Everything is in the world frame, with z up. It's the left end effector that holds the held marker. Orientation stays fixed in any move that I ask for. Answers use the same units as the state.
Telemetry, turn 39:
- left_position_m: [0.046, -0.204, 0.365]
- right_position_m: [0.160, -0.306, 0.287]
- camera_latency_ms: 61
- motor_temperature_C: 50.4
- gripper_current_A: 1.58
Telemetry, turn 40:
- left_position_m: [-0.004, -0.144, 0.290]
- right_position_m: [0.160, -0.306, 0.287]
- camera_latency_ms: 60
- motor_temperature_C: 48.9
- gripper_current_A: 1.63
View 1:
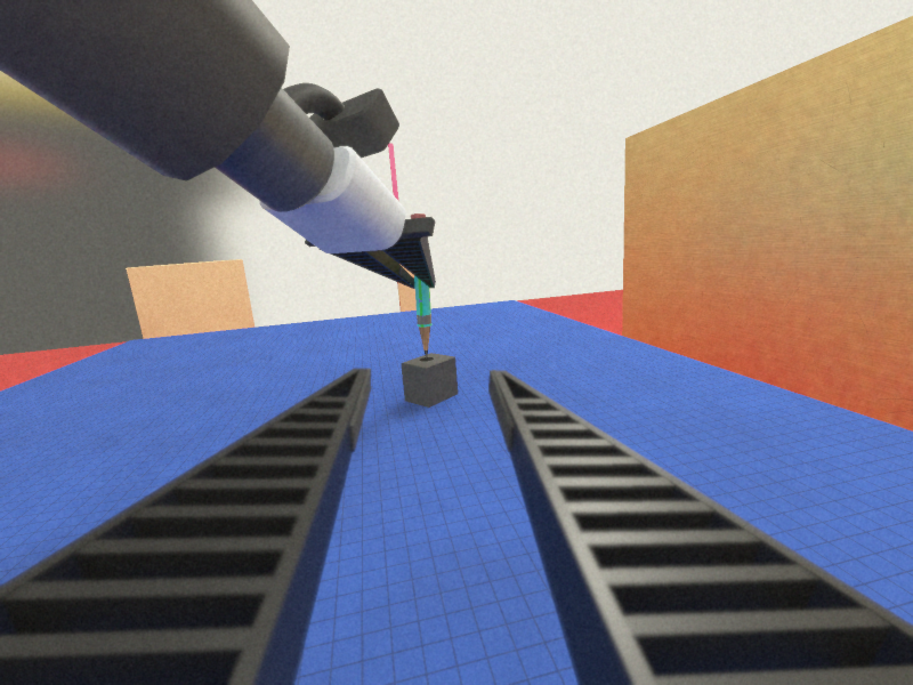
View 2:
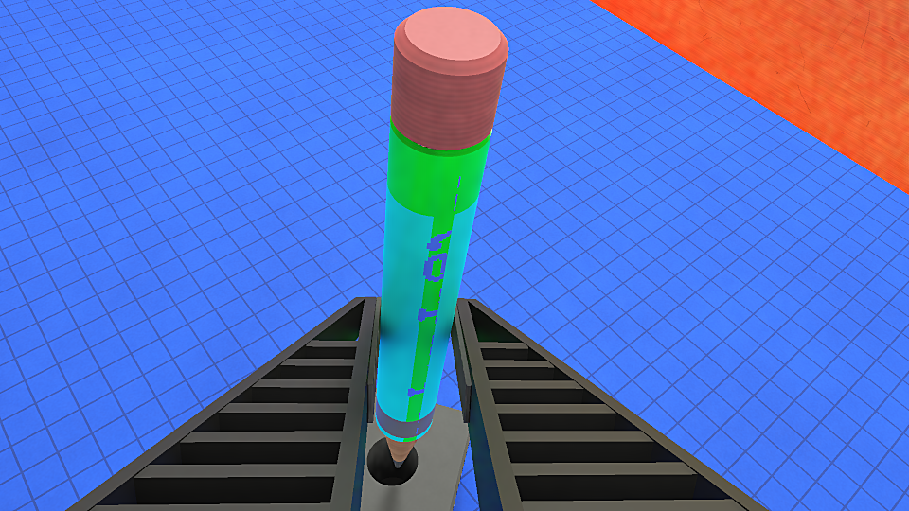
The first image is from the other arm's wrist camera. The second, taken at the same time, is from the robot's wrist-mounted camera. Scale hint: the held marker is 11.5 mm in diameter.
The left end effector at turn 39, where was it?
[0.046, -0.204, 0.365]
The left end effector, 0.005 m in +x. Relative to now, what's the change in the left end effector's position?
[0.005, 0.000, 0.000]
